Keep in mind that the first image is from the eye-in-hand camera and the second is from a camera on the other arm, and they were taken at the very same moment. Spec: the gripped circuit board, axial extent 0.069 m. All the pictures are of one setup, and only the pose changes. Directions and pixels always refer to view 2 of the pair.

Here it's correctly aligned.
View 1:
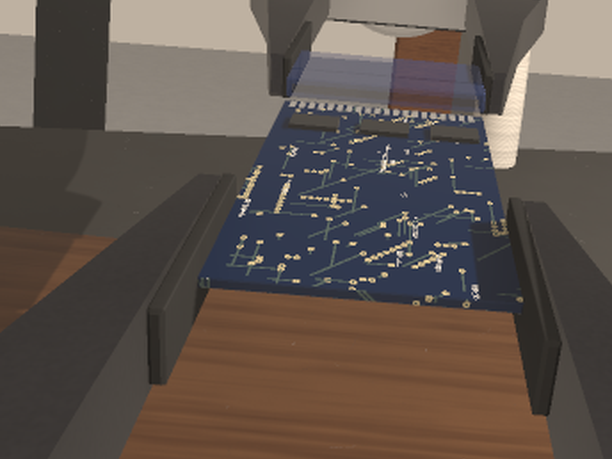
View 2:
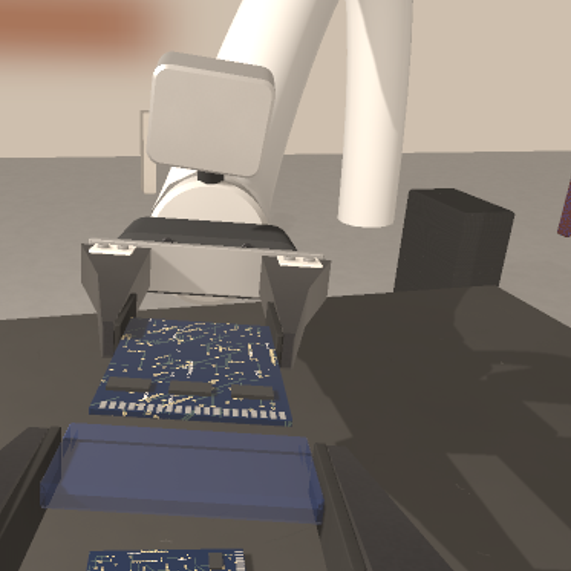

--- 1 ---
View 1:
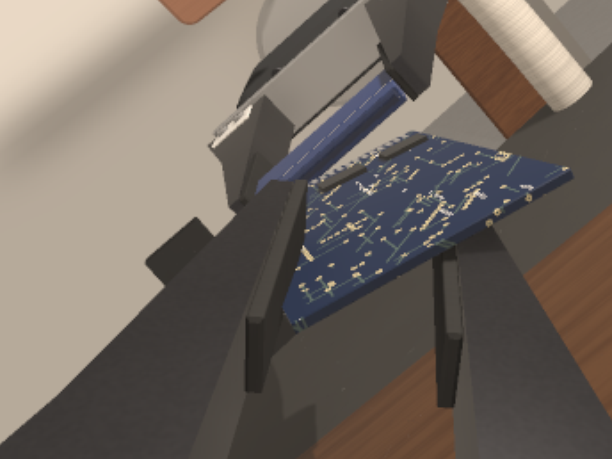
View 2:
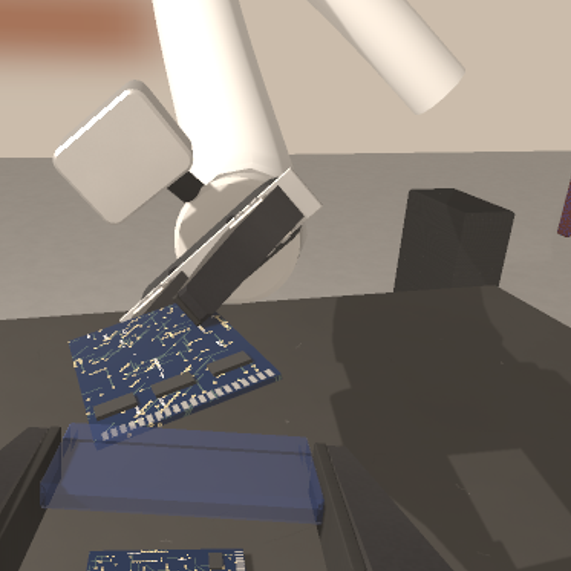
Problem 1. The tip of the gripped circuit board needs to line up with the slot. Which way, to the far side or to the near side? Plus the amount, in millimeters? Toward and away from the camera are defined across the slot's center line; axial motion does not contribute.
0.1 mm to the far side

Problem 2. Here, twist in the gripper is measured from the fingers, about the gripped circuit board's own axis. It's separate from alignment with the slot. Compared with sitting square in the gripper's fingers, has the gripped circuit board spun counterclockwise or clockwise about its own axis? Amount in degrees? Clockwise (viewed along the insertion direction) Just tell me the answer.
30° counterclockwise
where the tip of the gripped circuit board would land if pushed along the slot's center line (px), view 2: (188, 439)
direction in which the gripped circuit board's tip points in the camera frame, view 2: [0.29, 0.30, -0.91]

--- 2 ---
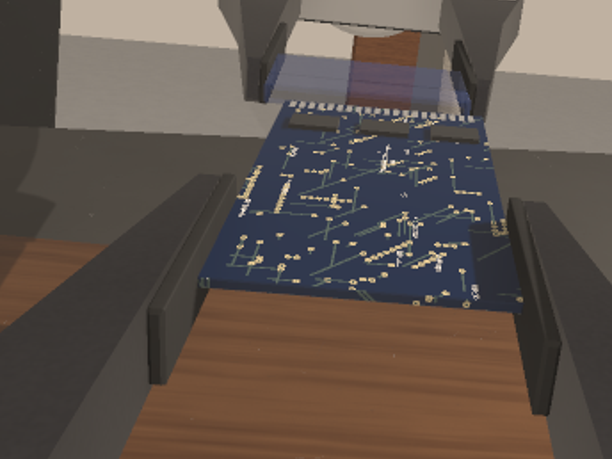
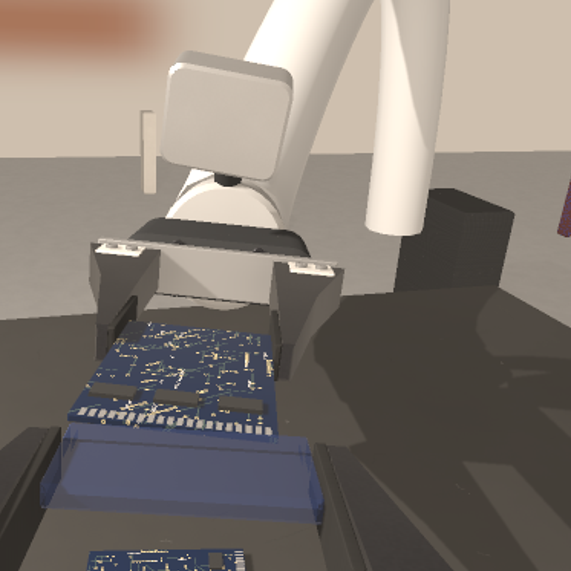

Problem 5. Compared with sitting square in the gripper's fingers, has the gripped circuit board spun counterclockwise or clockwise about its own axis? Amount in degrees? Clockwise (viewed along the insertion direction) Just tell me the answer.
0°
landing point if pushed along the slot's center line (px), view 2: (170, 439)
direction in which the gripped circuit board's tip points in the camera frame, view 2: [-0.05, 0.29, -0.95]
